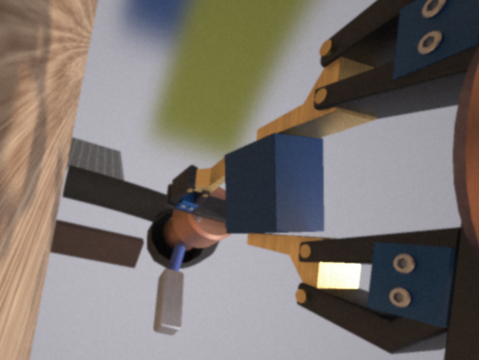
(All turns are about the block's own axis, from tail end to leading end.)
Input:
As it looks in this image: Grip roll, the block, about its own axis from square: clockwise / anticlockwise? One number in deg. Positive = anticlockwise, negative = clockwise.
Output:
+5.2
